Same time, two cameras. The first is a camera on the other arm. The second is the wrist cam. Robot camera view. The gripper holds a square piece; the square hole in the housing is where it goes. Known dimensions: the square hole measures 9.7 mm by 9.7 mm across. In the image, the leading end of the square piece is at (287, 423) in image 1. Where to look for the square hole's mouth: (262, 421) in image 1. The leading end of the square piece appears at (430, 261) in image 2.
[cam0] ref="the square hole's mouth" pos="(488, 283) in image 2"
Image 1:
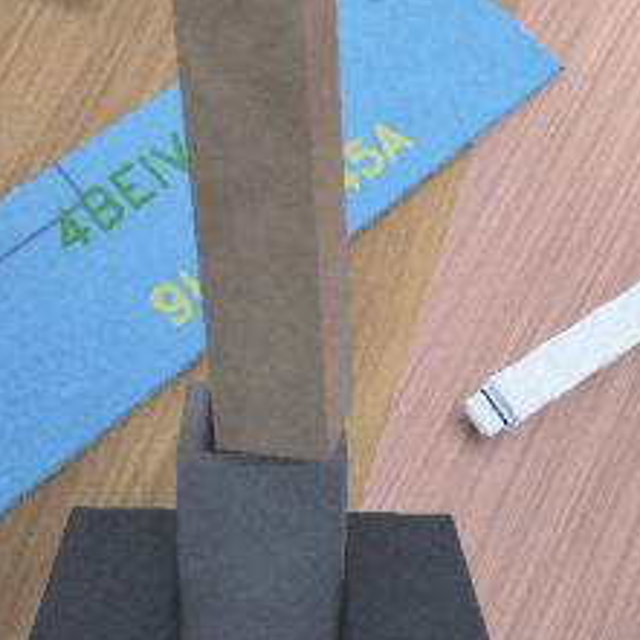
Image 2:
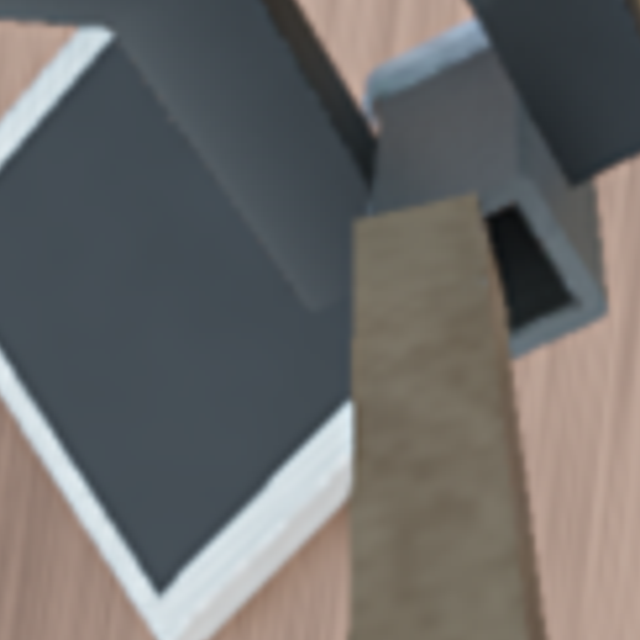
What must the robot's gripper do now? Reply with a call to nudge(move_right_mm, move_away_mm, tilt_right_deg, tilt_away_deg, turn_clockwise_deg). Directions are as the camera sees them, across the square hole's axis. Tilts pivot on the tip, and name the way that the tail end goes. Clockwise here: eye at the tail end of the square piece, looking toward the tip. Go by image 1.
nudge(-2.0, 5.1, 5, 3, -16)

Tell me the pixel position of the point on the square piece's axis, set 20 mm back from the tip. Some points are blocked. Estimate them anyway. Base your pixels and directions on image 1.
(270, 186)

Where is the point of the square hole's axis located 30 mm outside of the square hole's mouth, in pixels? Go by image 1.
(267, 69)

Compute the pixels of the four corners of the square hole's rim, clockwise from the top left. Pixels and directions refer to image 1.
(208, 392), (317, 394), (322, 452), (202, 450)

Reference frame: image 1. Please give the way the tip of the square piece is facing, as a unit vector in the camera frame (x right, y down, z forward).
[0.08, 0.93, 0.36]

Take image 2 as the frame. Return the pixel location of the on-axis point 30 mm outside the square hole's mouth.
(491, 548)

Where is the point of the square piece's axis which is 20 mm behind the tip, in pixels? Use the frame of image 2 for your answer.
(438, 405)

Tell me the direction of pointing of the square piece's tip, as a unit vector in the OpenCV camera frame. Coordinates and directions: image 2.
[0.00, -0.38, 0.92]

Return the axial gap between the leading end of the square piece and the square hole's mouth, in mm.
2.7

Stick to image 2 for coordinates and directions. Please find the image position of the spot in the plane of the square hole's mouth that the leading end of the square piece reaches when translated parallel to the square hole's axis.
(430, 241)

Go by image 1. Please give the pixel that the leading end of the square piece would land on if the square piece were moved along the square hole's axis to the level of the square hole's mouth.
(286, 453)

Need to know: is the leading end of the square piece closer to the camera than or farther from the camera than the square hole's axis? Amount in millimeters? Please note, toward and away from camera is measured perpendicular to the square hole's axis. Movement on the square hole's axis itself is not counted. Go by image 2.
3.4 mm closer

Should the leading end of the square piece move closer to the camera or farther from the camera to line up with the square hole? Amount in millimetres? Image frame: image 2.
3.4 mm farther
